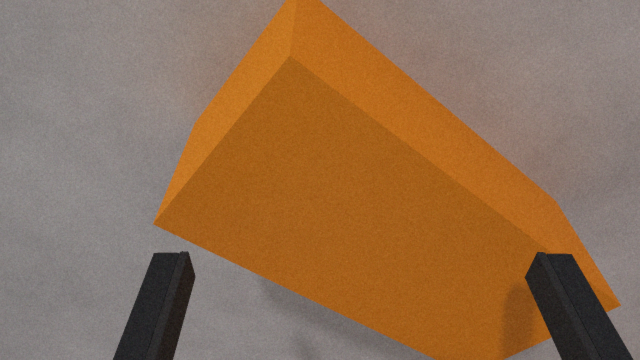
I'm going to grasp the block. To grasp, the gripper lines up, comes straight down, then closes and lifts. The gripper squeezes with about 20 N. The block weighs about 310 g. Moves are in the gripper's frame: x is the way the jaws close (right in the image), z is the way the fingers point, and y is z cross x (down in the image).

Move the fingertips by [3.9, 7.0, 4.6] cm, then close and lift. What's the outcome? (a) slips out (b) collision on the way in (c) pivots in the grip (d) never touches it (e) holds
a

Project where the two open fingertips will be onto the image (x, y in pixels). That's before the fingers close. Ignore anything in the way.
[342, 285] and [528, 286]

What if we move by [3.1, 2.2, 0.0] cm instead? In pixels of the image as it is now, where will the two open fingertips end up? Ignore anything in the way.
[325, 316] and [621, 317]

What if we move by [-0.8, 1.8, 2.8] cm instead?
[198, 229] and [452, 230]

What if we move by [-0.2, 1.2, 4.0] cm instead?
[222, 188] and [465, 189]

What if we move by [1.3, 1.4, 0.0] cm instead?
[255, 299] and [563, 300]

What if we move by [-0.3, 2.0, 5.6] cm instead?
[229, 176] and [445, 176]

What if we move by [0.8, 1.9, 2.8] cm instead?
[251, 231] and [504, 232]
